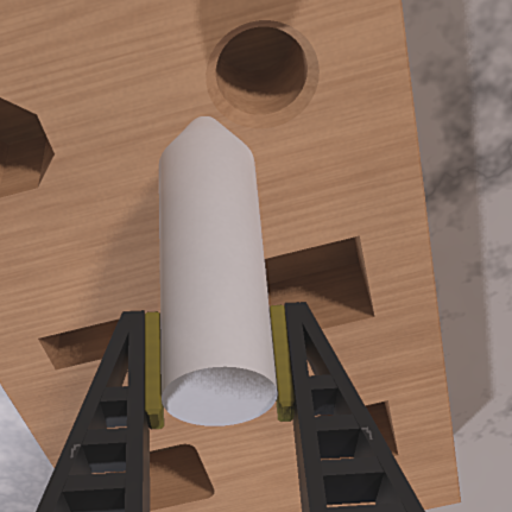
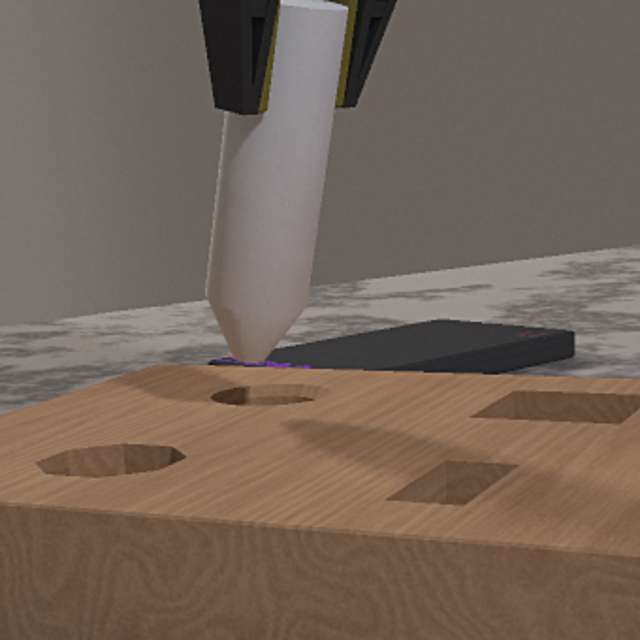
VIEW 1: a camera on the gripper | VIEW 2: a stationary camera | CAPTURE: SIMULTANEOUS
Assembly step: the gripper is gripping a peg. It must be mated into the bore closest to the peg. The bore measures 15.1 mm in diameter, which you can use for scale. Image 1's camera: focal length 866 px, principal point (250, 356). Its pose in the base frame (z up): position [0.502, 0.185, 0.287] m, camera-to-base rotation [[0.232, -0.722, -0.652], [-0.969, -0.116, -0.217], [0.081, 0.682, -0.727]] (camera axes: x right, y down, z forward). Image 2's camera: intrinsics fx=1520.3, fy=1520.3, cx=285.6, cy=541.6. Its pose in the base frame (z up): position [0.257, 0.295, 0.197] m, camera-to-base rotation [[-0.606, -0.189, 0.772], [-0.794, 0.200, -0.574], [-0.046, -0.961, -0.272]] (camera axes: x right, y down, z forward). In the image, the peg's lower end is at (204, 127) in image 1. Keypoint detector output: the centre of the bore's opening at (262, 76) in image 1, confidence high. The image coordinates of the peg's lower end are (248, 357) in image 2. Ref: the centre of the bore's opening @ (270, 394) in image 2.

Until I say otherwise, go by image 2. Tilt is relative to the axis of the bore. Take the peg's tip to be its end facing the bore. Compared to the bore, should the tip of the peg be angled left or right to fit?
Right.

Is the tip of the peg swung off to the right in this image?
No.

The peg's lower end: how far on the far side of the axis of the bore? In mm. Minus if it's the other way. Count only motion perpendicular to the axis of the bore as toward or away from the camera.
-10.5

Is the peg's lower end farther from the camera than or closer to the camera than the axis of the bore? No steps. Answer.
Closer

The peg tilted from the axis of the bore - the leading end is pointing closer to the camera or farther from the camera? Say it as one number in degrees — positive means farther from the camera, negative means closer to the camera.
9.4

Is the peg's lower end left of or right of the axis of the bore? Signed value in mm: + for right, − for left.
-3.0

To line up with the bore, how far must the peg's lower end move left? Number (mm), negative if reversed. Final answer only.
-3.0
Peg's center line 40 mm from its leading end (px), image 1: (216, 334)
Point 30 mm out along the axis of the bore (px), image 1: (282, 175)
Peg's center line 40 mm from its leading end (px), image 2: (284, 76)
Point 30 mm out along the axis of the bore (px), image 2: (260, 195)
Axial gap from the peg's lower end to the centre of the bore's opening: 7.5 mm
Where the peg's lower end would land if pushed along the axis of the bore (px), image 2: (251, 408)
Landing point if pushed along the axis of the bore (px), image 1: (202, 105)

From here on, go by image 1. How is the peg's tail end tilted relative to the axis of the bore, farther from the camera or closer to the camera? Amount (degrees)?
Farther, 13.4 degrees
